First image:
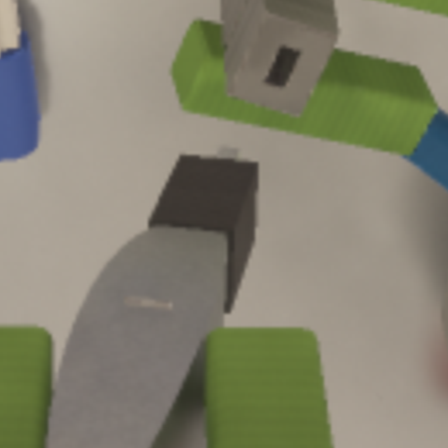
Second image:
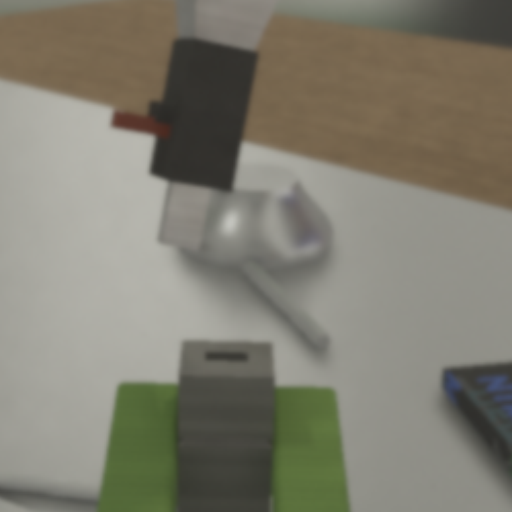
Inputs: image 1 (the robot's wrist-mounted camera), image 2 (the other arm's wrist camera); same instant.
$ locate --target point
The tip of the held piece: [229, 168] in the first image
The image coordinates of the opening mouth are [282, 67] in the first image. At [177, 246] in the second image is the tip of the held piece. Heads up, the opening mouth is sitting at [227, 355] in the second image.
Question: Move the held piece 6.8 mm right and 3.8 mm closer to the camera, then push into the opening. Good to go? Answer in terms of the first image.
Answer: No. Tilt the held piece's tail end 9.3° right and 15.6° farther from the camera, pivoting on its tip. Turn it 19.8° clockwise, as seen from its tail end. Then make that move, and push it straight in.

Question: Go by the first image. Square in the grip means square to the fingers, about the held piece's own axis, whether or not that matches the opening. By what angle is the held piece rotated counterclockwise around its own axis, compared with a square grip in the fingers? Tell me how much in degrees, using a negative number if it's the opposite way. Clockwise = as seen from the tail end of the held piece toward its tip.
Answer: -1.6
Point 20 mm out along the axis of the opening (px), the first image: [295, 175]
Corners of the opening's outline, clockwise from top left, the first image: [281, 46], [301, 52], [283, 89], [263, 83]
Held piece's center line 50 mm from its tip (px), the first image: [137, 396]
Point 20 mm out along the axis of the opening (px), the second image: [230, 203]
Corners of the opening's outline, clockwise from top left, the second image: [206, 350], [248, 351], [248, 360], [205, 359]
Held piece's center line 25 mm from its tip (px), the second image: [215, 46]
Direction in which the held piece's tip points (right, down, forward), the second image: [-0.19, 0.98, 0.07]
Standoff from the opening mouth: 12.7 mm
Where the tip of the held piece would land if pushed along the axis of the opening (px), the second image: [177, 338]
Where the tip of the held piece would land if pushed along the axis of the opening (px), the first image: [224, 101]

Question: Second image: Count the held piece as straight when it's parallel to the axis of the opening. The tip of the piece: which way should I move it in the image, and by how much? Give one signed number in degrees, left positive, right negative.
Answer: -10.1°

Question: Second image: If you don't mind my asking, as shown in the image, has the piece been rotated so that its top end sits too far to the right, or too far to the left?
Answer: Its top end sits 10.1° too far to the right.
